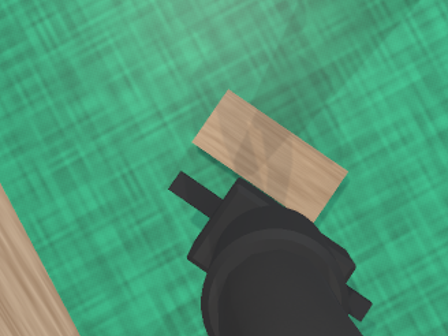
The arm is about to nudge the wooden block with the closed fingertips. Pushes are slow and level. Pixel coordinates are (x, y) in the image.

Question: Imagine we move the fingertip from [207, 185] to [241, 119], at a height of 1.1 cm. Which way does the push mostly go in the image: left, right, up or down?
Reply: up

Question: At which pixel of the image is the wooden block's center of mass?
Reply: [269, 155]

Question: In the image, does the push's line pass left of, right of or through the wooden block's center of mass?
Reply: Left of it

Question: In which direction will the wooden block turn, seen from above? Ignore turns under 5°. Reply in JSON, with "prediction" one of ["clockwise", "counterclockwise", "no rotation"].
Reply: {"prediction": "clockwise"}
